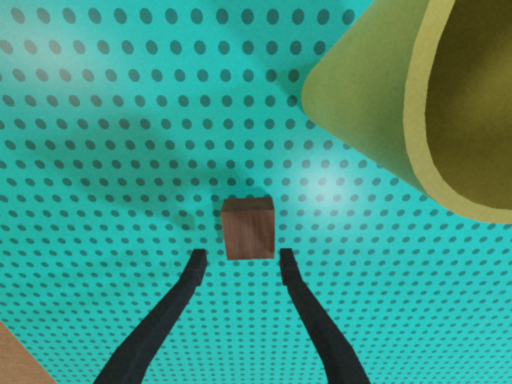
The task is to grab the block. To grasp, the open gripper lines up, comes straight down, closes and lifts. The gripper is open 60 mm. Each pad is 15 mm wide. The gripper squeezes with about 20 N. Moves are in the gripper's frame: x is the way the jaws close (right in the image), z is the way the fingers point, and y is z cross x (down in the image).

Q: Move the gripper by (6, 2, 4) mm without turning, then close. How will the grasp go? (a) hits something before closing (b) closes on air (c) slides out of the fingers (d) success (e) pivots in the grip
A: b

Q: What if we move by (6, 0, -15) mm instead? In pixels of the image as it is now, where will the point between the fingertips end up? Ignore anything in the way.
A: (250, 270)

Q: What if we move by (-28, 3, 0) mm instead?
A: (209, 258)

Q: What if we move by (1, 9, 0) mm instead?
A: (244, 264)
